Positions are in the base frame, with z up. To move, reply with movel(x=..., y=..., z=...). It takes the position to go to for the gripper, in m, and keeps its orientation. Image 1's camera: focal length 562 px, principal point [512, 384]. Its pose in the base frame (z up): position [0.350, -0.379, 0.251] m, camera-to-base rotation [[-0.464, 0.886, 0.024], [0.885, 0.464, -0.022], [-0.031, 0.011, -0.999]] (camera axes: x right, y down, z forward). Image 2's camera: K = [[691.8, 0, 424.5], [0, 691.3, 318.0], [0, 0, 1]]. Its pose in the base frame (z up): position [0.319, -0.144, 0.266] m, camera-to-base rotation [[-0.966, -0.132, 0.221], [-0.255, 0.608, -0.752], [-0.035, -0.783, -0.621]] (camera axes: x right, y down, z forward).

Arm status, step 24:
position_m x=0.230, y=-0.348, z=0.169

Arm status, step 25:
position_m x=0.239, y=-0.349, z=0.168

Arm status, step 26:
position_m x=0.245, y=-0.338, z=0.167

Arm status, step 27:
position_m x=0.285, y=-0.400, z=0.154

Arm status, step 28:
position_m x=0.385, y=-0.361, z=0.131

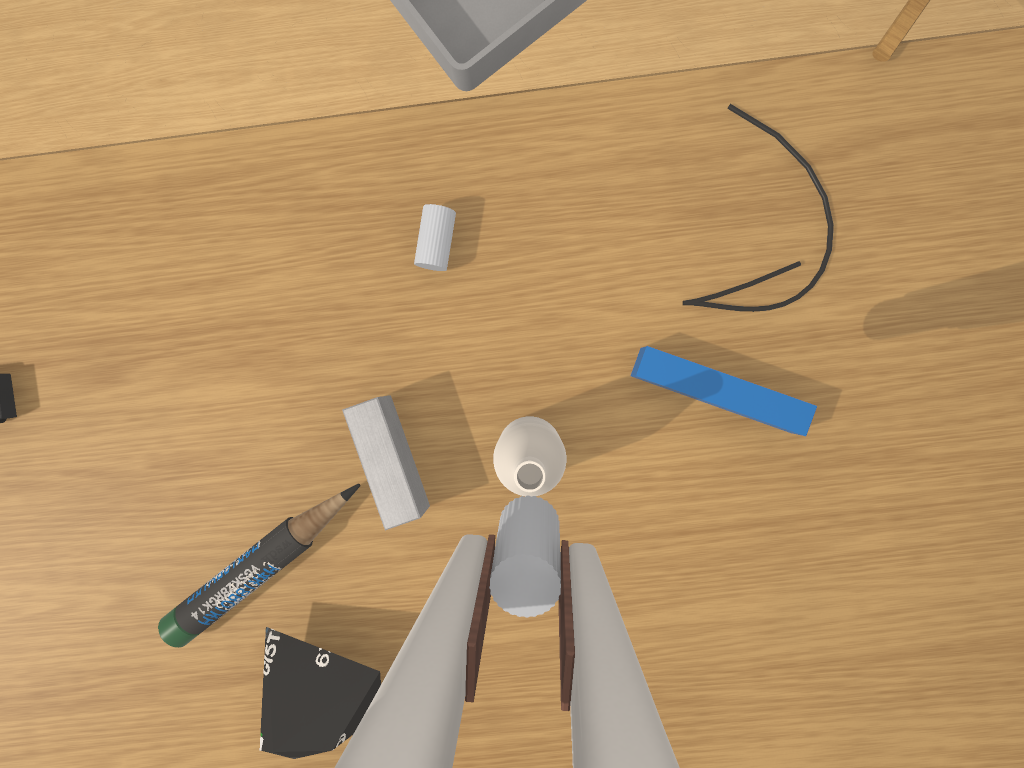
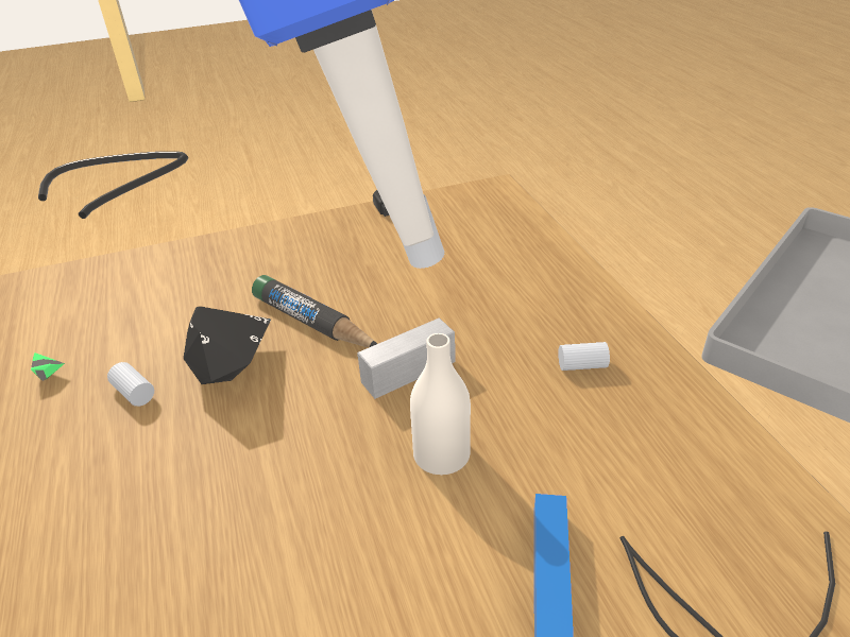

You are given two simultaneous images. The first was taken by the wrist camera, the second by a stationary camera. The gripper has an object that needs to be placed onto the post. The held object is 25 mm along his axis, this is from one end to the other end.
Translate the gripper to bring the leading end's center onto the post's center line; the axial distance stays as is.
movel(x=0.382, y=-0.362, z=0.131)
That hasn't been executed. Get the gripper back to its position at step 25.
movel(x=0.239, y=-0.349, z=0.168)
